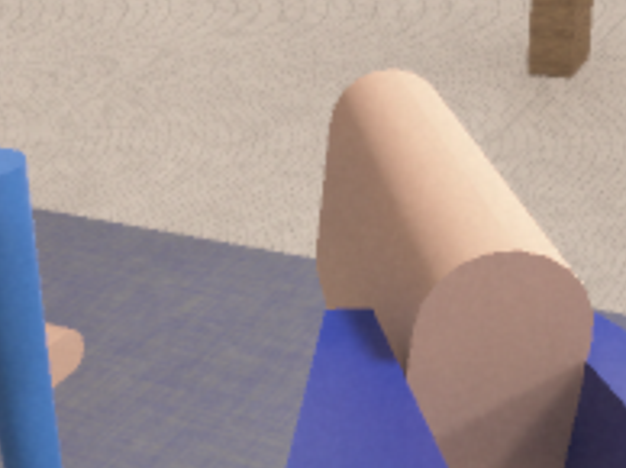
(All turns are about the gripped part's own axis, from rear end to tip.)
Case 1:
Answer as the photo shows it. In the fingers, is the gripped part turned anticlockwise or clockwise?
clockwise
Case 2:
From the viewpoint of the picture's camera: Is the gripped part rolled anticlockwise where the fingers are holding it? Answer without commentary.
no
